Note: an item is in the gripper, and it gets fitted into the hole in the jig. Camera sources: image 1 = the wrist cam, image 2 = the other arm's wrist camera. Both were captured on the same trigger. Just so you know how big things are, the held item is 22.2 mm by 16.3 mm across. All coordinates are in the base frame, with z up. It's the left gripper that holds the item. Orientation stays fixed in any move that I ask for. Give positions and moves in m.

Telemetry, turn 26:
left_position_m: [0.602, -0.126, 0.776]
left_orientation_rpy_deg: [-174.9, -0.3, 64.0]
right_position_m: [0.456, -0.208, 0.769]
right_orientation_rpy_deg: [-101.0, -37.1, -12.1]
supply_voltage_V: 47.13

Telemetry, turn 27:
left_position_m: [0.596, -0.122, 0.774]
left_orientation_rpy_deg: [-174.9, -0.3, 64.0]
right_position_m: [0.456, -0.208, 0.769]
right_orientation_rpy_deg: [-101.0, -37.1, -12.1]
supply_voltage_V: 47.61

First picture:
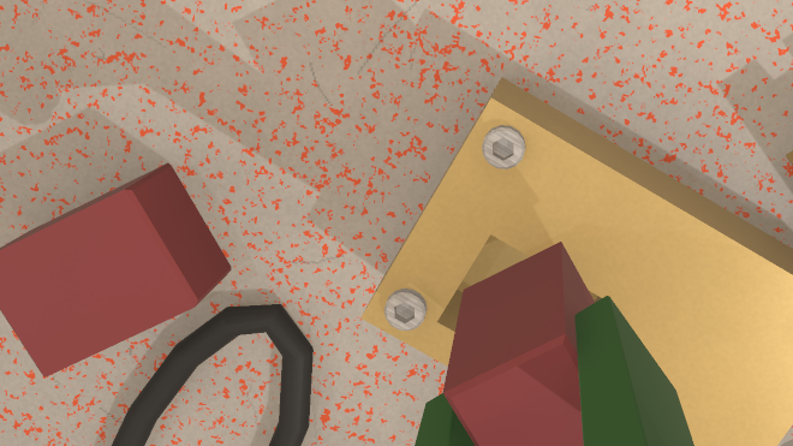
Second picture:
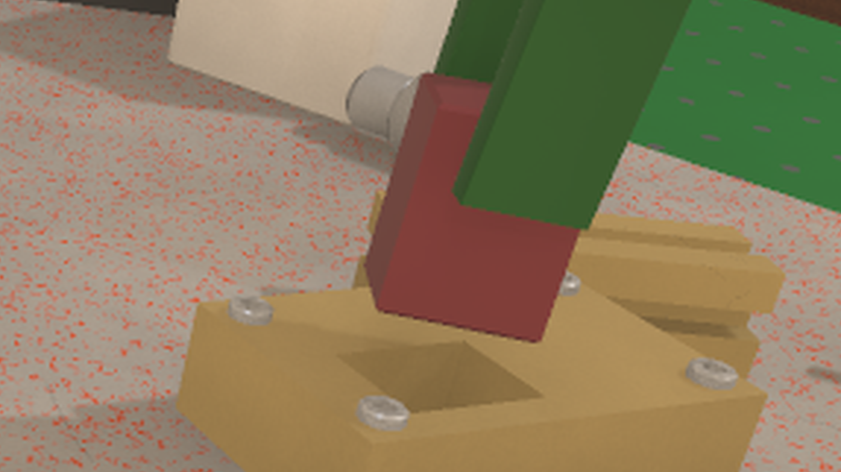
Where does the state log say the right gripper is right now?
[0.456, -0.208, 0.769]
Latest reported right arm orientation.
[-101.0, -37.1, -12.1]
